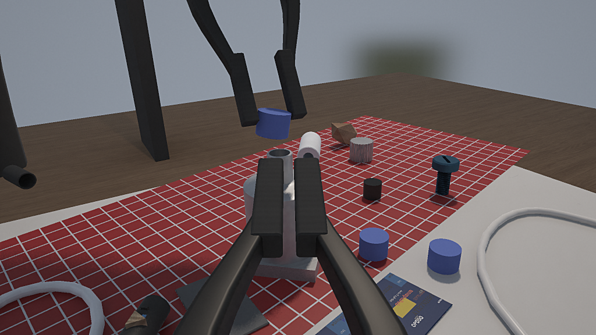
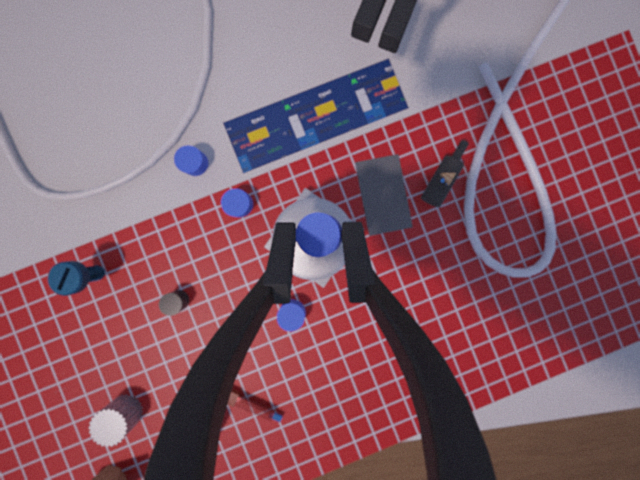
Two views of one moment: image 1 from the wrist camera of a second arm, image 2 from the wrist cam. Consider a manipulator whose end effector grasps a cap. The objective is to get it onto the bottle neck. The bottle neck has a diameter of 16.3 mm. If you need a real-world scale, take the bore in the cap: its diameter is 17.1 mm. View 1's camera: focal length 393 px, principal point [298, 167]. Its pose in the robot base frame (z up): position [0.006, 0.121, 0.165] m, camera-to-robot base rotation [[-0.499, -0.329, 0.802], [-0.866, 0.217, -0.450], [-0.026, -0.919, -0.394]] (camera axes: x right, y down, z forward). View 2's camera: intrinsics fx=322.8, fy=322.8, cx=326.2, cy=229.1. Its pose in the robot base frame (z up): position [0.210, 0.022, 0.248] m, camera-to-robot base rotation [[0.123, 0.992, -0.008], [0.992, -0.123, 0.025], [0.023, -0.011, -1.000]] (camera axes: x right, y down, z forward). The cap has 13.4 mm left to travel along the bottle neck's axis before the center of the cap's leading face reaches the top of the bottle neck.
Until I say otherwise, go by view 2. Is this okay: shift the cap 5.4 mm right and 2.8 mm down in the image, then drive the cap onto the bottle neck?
Not yet. That move goes the wrong way. Swing the cap's back end 11 deg right, pivoting on its leading end. Move the cap 5.4 mm left and 2.8 mm down in the image. Then slide it straight on.
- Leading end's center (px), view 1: [271, 135]
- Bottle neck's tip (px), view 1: [279, 152]
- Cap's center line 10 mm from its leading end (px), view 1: [273, 118]
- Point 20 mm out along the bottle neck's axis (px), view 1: [278, 122]
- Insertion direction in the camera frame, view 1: [0.03, 0.92, 0.39]
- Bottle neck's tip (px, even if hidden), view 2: [312, 239]
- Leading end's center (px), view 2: [323, 234]
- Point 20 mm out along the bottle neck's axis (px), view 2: [311, 240]
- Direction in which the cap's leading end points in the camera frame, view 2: [0.17, 0.00, 0.99]
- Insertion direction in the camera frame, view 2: [-0.02, 0.01, 1.00]
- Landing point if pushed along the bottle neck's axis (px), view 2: [322, 234]
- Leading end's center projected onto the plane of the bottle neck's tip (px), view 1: [272, 155]

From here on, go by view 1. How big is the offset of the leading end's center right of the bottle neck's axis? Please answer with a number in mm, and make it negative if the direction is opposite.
-4.3
